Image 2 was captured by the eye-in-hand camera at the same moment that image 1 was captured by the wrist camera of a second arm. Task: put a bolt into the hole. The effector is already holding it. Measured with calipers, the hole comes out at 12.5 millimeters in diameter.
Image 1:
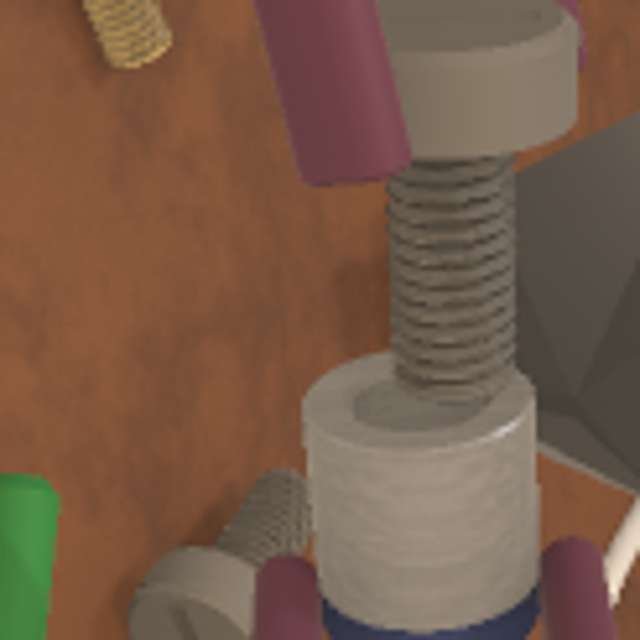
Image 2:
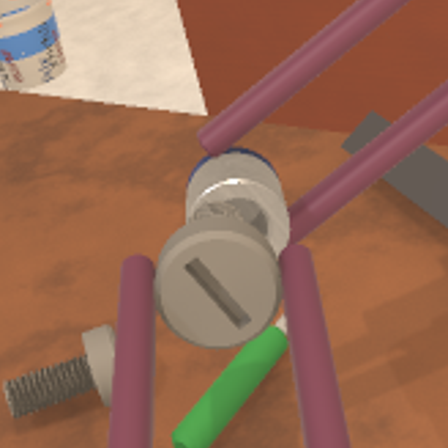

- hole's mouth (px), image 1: [417, 396]
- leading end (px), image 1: [454, 376]
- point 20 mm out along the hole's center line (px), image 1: [405, 195]
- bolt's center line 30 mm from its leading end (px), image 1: [448, 69]
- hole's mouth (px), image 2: [238, 229]
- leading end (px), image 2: [216, 226]
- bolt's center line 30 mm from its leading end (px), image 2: [217, 283]
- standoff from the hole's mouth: 0.3 mm
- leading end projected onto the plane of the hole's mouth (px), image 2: [216, 226]
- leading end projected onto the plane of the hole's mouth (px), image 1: [454, 379]

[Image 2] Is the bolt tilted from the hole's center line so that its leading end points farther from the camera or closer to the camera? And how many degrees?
farther, 1°

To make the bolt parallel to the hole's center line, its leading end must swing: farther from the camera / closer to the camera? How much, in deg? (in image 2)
closer, 1°
